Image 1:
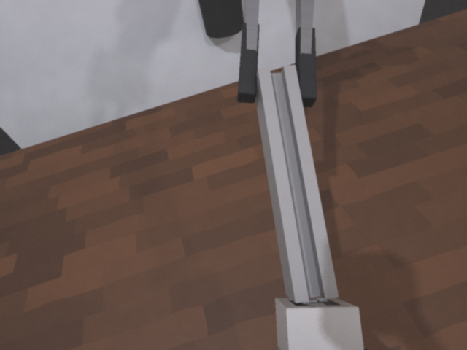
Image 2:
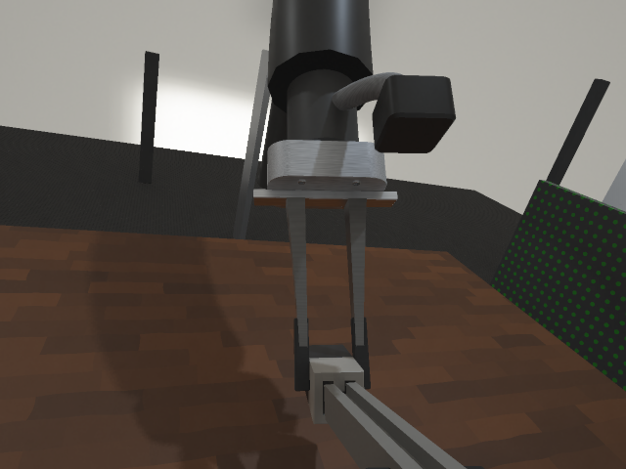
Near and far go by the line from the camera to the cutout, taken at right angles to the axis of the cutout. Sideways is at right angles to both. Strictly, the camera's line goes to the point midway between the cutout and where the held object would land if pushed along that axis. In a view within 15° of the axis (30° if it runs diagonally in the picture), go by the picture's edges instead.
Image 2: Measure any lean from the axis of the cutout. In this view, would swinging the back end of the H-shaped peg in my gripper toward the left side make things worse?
No
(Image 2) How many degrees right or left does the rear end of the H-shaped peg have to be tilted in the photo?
7° left.
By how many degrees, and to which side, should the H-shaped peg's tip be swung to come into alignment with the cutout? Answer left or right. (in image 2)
7 degrees, right
